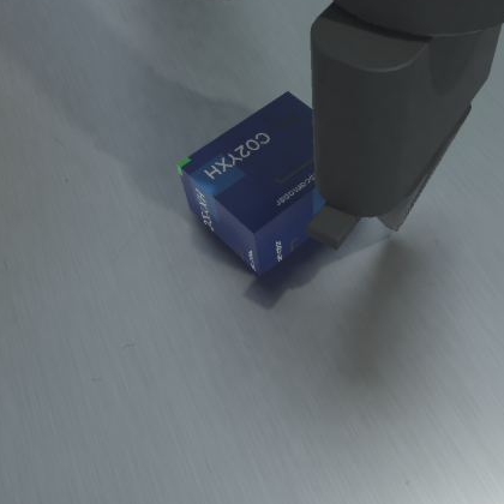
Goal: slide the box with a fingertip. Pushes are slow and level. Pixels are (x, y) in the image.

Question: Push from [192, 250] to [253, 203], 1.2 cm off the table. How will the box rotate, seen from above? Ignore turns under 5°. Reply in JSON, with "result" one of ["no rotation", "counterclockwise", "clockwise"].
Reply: {"result": "no rotation"}
